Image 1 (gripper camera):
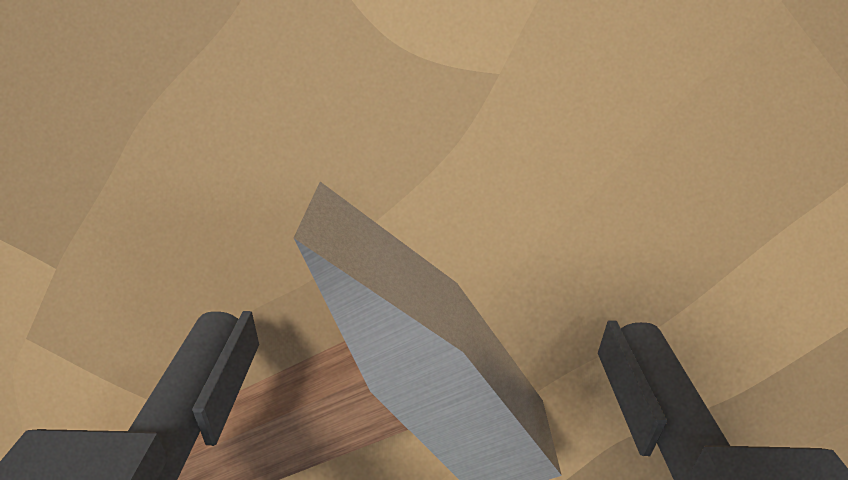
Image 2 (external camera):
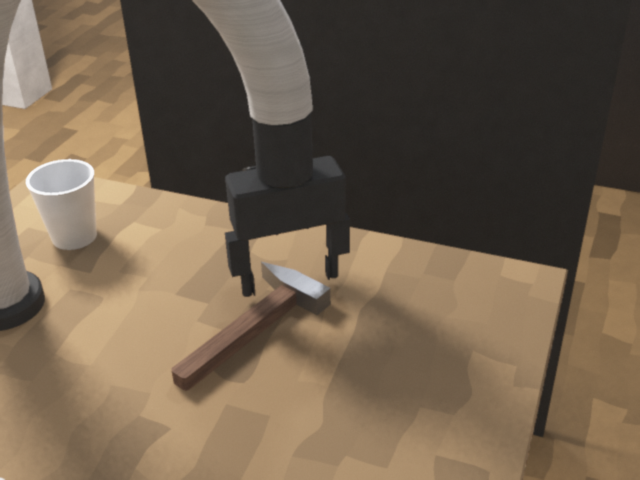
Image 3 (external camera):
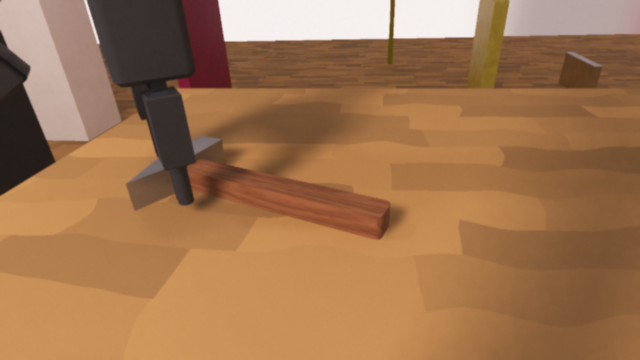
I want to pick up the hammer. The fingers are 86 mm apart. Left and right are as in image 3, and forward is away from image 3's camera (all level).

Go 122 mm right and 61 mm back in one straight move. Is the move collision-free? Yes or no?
No
